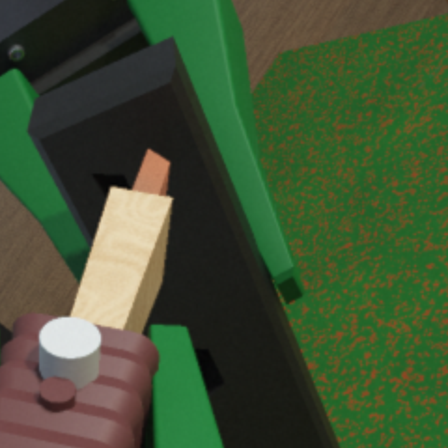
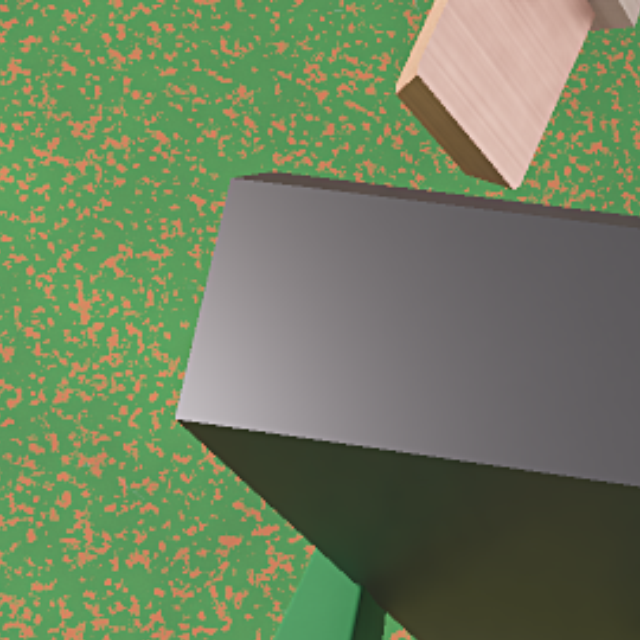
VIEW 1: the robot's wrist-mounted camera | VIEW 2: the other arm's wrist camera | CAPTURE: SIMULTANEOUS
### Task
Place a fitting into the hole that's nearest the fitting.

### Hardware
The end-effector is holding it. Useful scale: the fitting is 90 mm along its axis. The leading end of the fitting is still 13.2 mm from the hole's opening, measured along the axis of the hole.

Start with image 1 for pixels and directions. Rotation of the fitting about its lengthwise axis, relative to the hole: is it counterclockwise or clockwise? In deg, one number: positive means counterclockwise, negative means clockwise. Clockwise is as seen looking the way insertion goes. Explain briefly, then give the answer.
Across its leading end, its midline runs from (146, 181) to (167, 185)
Matched to the hole, that would run from (146, 186) to (166, 180)
So it's rolled about 29° clockwise
=> -29
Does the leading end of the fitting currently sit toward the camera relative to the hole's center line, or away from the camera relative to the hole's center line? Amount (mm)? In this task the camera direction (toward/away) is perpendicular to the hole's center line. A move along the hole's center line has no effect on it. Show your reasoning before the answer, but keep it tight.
Image 1: leading end at (156, 183), hole at (122, 203)
Image 2: leading end at (449, 135), hole at (557, 328)
Let g be the gap along the axis, d the offset away from image 1's camera, and s the offset to the right in image 1
s ≈ 7.4 mm
In image 1 it looks -4.3 mm out along the axis: 0.46 g + 0.89 d - 0.03 s = -4.3
In image 2 it looks 14.4 mm out along the axis: 0.92 g - 0.34 d - 0.21 s = 14.4
Solving: g = 13.1 mm, d = -11.4 mm
=> Toward, 11.4 mm
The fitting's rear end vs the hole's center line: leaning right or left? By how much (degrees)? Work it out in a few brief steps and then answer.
Leading end at (156, 183)
50 mm back along its center line: (101, 337)
If it were straight, that would be at (160, 319)
The difference has a component of 58.7 px left
At about 5.98 px/mm, that's 58.7 / 5.98 = 9.8 mm
Its rear end leans asin(9.8 / 50) = 11° that way, so its leading end points right
=> Left, 11°
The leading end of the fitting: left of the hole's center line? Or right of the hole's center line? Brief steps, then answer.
Leading end at (156, 183), hole at (122, 203)
Gap along the axis ≈ 13.2 mm
Pushed straight in, it lands at (155, 156)
Its miss has a component of 33.4 px right
Scale that way ≈ 4.48 px/mm
Offset = 33.4 / 4.48 = 7.5 mm
=> Right
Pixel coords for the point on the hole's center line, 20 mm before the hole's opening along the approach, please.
(120, 247)
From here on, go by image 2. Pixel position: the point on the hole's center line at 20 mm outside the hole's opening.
(592, 130)
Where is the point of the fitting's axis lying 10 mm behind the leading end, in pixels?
(493, 39)
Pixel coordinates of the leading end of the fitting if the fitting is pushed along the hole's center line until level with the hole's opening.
(421, 273)
